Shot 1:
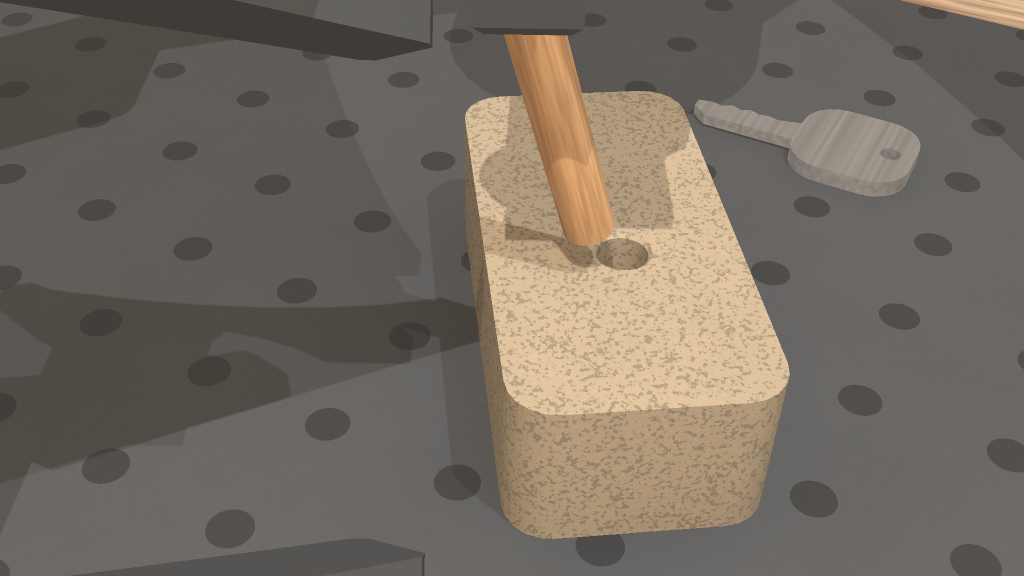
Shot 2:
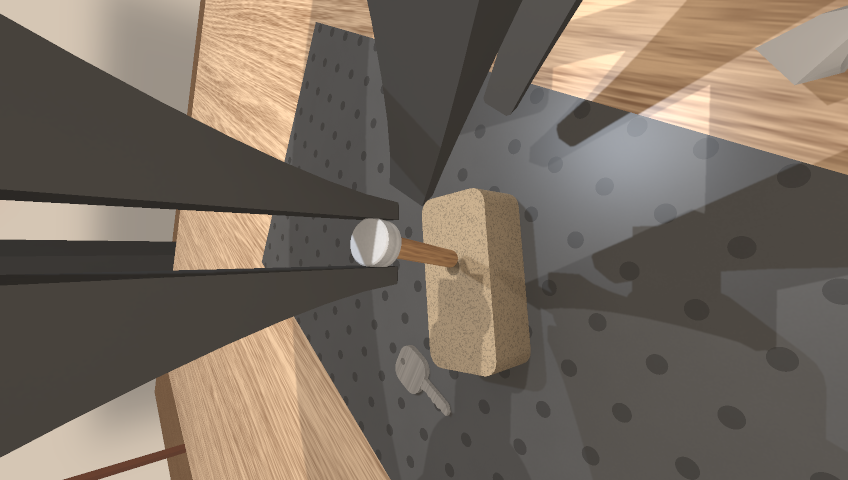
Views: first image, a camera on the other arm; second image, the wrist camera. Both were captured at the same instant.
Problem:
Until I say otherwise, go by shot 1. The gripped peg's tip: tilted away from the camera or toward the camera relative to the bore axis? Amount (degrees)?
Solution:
Away, 9°

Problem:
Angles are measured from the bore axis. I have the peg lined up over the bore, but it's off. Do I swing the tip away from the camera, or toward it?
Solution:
Toward the camera.

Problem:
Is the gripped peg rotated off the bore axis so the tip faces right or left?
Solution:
Right

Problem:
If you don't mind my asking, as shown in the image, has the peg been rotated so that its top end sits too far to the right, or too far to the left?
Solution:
Its top end sits 14° too far to the left.

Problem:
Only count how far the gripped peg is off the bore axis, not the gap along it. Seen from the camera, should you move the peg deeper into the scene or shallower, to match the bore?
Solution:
Deeper
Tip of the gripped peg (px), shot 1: [588, 226]
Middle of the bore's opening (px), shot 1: [622, 251]
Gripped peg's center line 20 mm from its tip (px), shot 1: [558, 118]
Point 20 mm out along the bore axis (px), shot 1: [634, 135]
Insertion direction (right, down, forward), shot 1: [-0.02, 0.76, 0.64]
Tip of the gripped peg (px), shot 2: [450, 258]
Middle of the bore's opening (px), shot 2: [452, 266]
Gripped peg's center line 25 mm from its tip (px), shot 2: [416, 251]
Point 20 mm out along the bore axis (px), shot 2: [417, 268]
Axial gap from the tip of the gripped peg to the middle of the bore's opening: 7 mm
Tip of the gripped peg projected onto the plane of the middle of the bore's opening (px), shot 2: [461, 258]
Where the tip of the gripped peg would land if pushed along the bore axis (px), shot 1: [585, 267]

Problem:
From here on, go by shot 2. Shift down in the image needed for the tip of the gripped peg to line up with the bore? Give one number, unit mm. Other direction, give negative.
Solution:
3

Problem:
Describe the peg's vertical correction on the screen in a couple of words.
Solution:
Move it down

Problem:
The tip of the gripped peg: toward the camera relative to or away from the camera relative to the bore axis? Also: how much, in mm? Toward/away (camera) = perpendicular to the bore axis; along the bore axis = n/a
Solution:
Toward, 6 mm

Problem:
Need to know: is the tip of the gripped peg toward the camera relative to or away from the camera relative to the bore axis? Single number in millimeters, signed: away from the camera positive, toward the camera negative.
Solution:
-6
